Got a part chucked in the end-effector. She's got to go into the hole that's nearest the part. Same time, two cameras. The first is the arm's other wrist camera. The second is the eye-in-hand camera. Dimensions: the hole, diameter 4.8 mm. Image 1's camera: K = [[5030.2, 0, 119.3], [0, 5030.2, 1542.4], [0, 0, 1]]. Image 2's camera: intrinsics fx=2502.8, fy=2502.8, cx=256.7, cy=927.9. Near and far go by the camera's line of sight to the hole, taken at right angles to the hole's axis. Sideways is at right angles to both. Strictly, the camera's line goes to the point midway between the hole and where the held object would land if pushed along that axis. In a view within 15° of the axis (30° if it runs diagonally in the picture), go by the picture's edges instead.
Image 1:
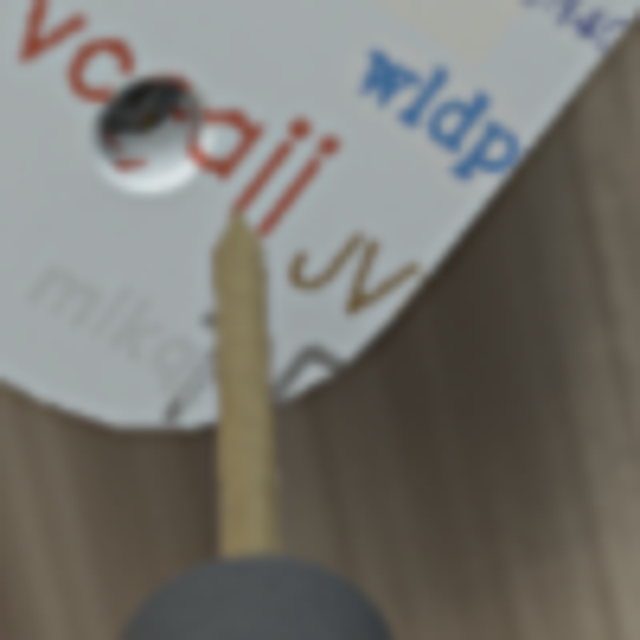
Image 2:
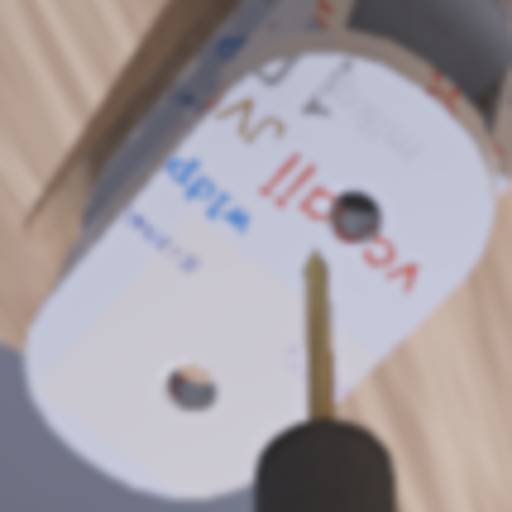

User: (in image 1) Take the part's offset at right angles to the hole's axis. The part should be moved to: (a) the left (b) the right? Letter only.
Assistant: a

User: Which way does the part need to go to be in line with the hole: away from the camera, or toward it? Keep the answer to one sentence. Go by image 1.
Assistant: It needs to go toward the camera.

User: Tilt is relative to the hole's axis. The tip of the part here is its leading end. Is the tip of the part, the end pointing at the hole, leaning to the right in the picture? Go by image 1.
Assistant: Yes
